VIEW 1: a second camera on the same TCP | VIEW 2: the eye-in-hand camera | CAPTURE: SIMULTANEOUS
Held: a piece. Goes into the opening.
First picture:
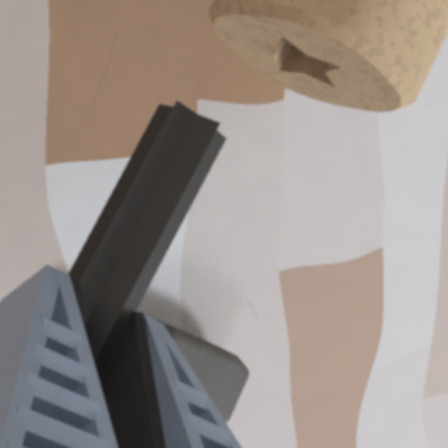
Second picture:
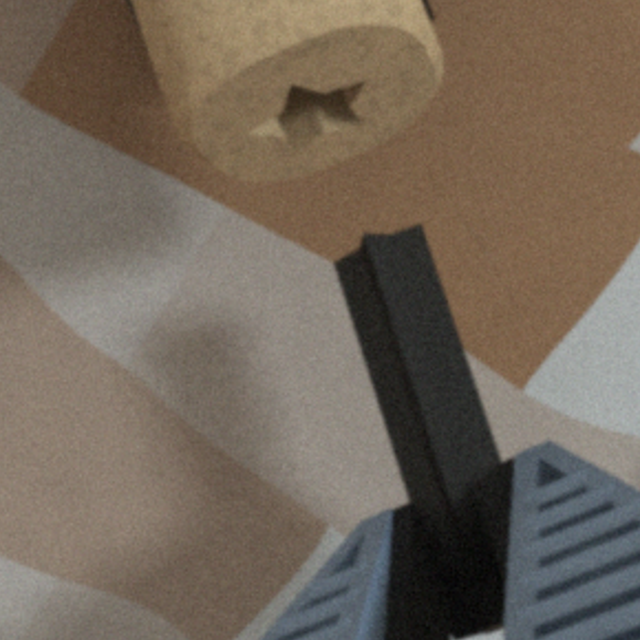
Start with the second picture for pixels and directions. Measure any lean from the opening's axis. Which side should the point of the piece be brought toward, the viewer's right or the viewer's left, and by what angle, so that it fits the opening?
The viewer's left, 2.2°
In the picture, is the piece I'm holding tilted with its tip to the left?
No
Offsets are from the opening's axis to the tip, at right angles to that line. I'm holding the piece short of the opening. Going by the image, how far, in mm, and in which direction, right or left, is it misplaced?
2.2 mm, right
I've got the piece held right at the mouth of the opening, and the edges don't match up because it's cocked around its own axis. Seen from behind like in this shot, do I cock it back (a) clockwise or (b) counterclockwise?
a
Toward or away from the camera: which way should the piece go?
Toward the camera
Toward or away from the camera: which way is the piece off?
Away from the camera
